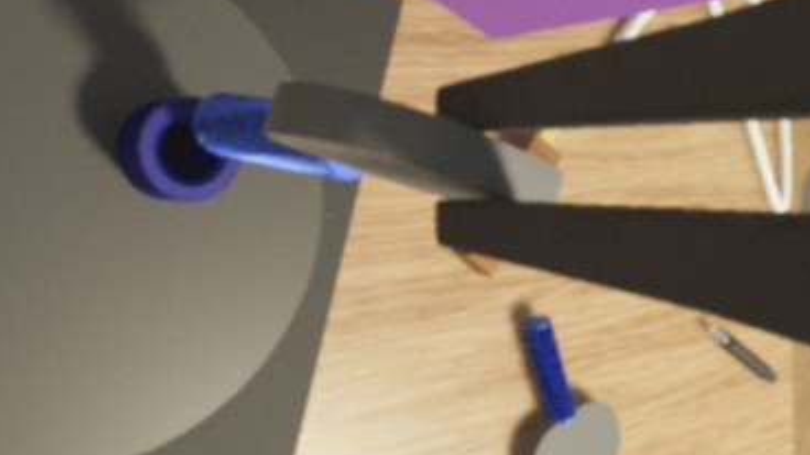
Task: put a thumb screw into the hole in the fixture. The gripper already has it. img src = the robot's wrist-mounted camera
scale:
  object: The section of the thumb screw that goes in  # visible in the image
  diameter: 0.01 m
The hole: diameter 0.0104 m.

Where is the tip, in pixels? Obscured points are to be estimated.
[219, 122]
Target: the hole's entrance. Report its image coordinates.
[192, 148]
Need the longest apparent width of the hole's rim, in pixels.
65
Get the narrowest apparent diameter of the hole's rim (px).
63
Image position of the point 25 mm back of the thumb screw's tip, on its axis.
[314, 138]
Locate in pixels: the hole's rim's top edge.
[189, 116]
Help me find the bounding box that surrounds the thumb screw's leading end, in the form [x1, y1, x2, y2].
[192, 92, 245, 151]
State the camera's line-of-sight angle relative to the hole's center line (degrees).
20
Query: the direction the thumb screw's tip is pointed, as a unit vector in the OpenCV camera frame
[-0.74, -0.14, 0.65]
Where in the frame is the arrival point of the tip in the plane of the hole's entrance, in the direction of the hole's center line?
[212, 123]
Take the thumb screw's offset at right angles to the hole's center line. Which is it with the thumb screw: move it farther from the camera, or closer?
Move it closer to the camera, 3.7 mm.
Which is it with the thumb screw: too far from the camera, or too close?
Too far from the camera, 3.7 mm.
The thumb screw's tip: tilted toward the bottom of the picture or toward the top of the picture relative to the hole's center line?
Up
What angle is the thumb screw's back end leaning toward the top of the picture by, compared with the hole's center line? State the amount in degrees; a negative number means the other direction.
-8
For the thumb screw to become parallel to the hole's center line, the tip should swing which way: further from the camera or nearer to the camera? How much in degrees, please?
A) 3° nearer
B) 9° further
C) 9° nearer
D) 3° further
B
